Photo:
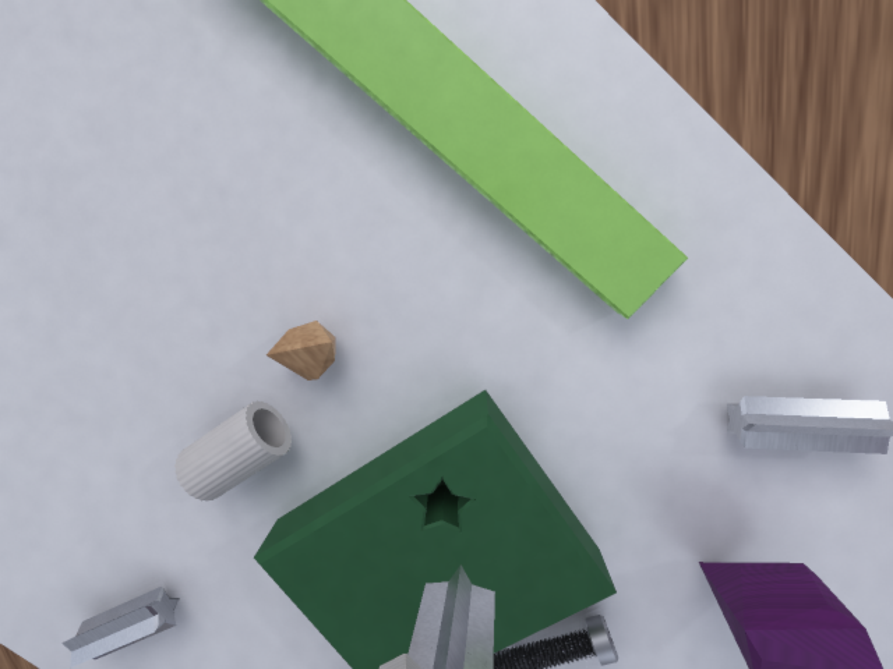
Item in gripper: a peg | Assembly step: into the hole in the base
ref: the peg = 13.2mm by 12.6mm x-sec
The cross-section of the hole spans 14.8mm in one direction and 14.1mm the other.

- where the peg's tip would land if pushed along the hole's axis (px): (461, 502)
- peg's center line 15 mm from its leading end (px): (451, 659)
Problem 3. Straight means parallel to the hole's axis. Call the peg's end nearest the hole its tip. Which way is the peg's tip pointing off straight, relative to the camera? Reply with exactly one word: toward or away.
away
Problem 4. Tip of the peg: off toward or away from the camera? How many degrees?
Away, 6°
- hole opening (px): (441, 507)
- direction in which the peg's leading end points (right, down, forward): [0.14, -0.13, 0.98]
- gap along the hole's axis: 29.5 mm
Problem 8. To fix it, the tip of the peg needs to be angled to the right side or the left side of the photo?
It needs to be angled to the left side.
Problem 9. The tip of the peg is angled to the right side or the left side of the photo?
It is angled to the right side.
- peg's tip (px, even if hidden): (460, 595)
